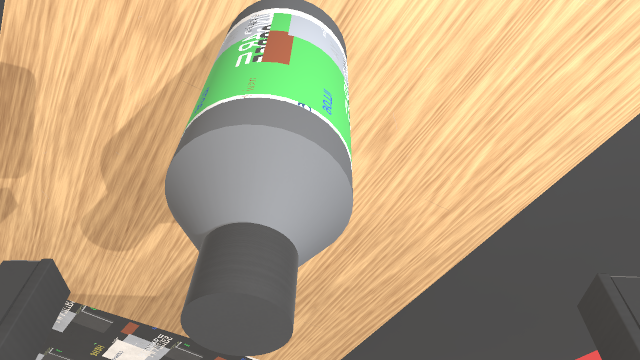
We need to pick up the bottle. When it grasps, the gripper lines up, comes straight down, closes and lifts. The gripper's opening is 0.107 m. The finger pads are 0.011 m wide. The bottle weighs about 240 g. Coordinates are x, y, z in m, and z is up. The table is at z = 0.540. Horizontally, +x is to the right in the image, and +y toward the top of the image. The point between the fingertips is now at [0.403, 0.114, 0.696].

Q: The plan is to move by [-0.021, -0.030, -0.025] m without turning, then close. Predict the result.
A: It's held firmly, and lifts cleanly.

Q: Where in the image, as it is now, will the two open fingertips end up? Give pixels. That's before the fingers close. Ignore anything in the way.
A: [66, 269] and [437, 279]
